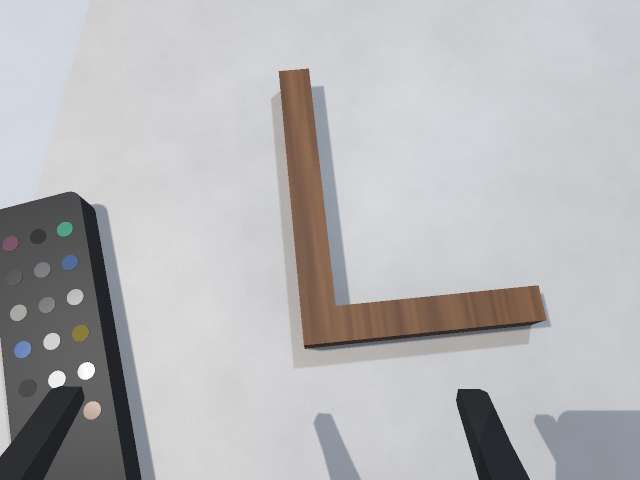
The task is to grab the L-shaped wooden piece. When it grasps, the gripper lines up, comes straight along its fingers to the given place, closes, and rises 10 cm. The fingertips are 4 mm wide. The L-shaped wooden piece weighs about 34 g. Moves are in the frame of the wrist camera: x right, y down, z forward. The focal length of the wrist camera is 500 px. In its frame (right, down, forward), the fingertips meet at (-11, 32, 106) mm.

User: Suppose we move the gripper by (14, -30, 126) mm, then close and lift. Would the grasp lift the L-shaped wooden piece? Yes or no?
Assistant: Yes

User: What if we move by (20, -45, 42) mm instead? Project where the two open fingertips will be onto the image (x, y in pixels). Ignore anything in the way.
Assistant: (220, 196) and (486, 198)

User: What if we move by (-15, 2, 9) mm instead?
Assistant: (35, 390) and (381, 392)

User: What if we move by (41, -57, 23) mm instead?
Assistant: (284, 143) and (591, 145)

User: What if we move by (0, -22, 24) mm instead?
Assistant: (127, 277) and (431, 279)

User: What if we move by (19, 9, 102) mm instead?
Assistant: (245, 339) and (435, 340)

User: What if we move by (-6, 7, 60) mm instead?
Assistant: (149, 359) and (388, 361)
